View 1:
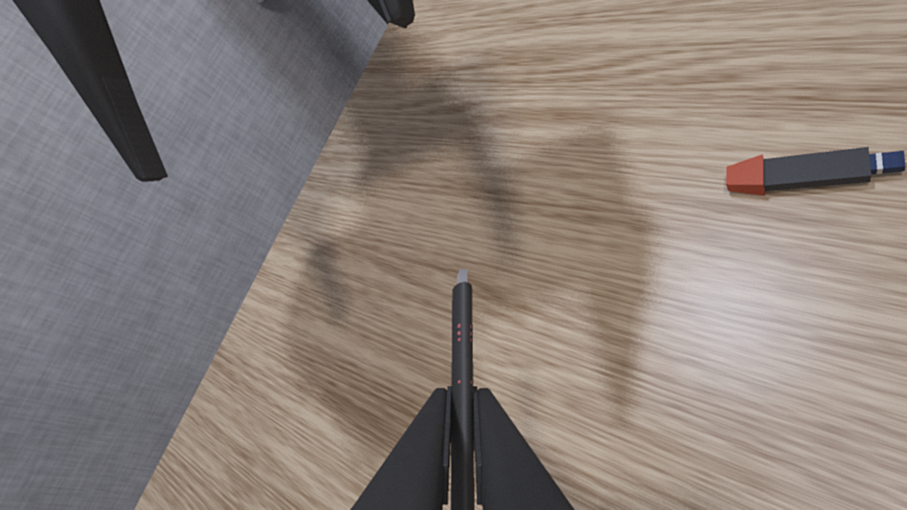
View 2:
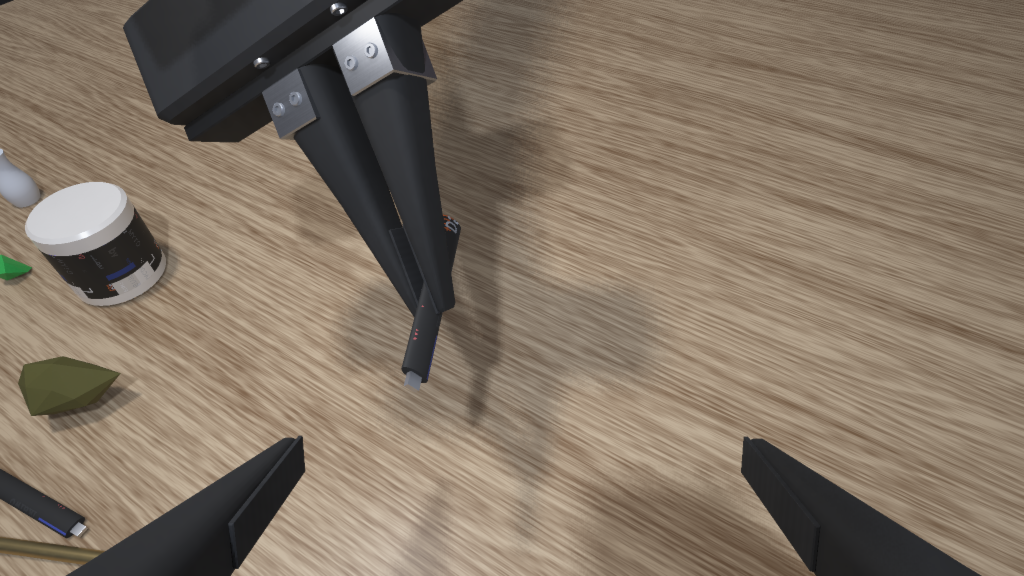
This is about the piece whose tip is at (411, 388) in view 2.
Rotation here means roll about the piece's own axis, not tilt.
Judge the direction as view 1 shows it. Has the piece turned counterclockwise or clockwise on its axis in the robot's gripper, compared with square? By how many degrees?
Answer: Clockwise, 9.8°

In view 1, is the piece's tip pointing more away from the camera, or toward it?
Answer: Away

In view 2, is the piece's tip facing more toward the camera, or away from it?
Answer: Toward
